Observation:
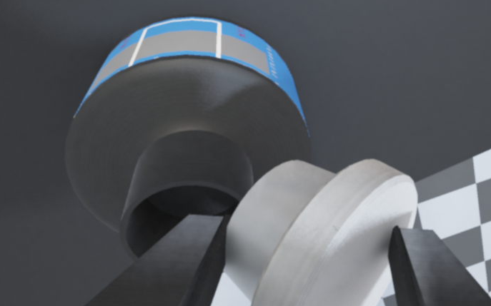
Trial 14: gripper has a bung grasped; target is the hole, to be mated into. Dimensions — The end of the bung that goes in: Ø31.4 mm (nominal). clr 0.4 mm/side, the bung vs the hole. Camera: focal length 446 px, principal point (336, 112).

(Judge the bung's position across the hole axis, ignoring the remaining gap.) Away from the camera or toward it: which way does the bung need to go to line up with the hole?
away
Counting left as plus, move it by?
19 mm
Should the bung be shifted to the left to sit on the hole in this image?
Yes
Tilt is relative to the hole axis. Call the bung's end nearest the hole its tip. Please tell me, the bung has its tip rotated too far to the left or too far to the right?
Too far to the left.
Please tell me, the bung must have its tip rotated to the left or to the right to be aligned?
To the right.
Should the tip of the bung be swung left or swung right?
It should be swung right.
